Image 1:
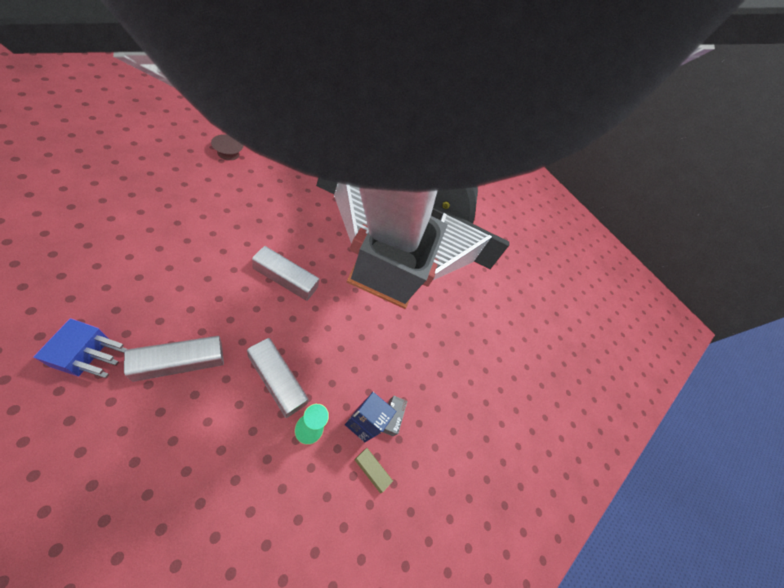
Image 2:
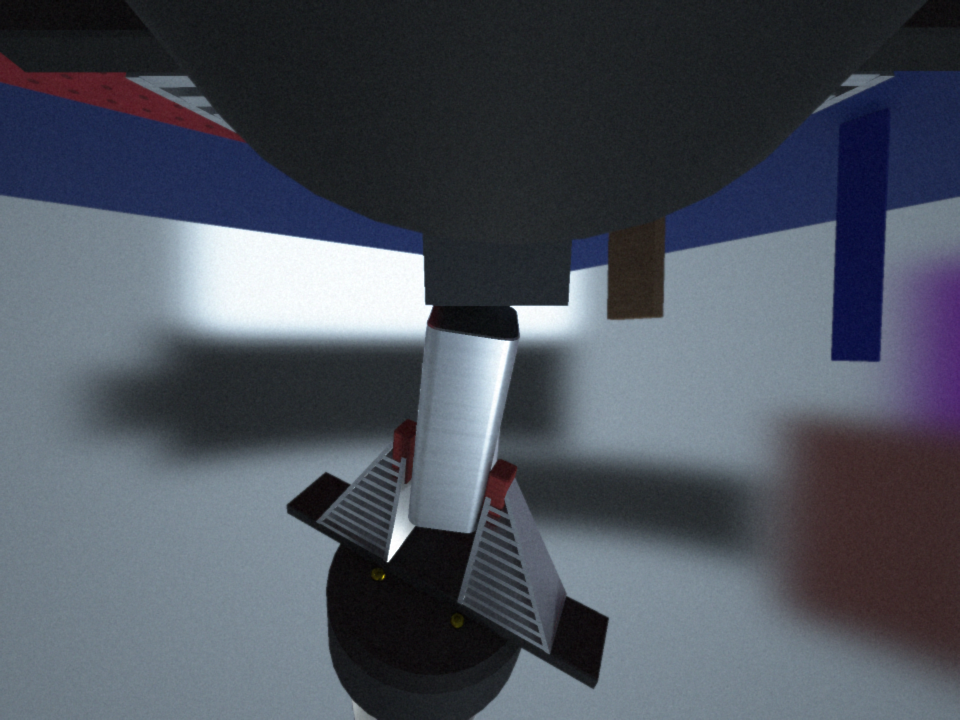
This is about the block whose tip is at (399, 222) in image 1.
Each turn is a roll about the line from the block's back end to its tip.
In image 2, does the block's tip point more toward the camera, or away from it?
toward
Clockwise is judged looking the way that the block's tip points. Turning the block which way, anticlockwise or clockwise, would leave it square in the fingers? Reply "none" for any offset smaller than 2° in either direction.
anticlockwise
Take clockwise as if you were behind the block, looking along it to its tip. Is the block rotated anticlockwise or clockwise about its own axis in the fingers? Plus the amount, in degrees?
clockwise, 23°
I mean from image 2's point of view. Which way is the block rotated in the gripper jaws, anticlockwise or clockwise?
anticlockwise
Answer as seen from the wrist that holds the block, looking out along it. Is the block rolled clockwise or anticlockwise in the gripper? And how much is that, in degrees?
clockwise, 23°
